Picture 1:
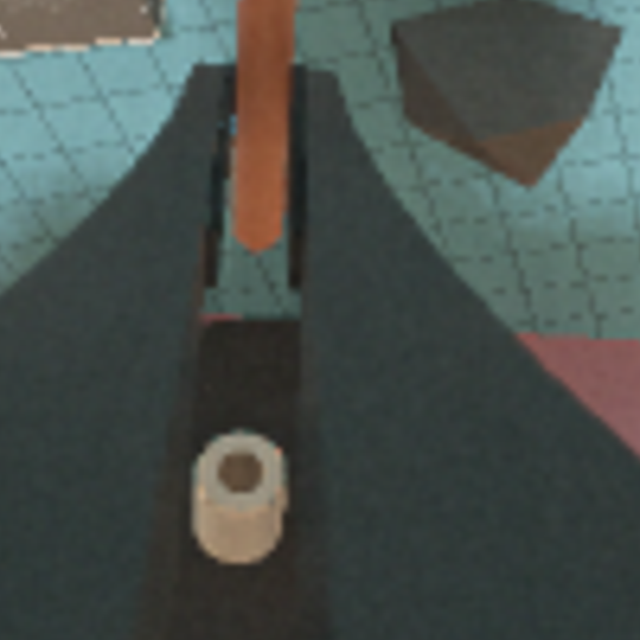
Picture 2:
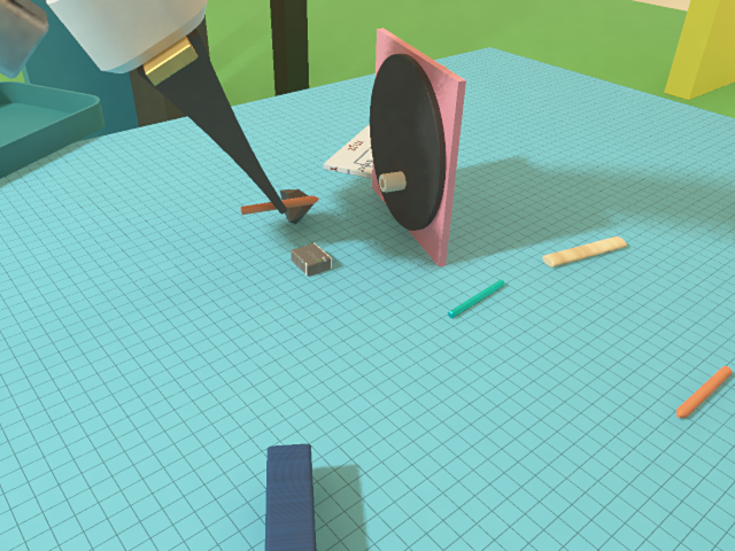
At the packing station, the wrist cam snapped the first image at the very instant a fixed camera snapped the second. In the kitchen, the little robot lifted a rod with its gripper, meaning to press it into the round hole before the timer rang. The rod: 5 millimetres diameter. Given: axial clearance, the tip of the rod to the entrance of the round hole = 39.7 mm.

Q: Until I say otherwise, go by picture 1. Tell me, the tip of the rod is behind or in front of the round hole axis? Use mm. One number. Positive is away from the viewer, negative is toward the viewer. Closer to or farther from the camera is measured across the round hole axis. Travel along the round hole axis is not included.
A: 4.1
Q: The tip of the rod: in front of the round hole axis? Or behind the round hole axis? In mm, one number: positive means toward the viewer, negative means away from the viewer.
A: -4.1
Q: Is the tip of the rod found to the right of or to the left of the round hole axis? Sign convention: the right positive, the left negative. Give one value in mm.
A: 0.4
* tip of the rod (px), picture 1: (256,245)
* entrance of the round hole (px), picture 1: (240,471)
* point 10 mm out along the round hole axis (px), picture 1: (243,428)
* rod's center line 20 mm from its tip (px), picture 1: (262,117)
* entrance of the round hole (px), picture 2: (382,183)
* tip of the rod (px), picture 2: (318,198)
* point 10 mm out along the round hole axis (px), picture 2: (366,185)
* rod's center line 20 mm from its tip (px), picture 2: (285,204)
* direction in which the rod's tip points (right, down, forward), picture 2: [0.93, -0.18, 0.31]
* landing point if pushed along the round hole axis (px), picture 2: (381,189)
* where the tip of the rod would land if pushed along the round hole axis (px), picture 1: (245,440)
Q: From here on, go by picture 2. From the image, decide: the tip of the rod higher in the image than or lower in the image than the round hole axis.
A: lower
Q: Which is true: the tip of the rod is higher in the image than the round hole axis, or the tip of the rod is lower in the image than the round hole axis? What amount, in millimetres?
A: lower, 3.5 mm
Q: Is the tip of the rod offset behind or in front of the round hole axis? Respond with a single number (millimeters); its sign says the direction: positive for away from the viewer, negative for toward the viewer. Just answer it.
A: 2.2
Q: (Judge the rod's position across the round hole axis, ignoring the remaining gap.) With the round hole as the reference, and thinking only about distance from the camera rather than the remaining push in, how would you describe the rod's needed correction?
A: Closer to the camera
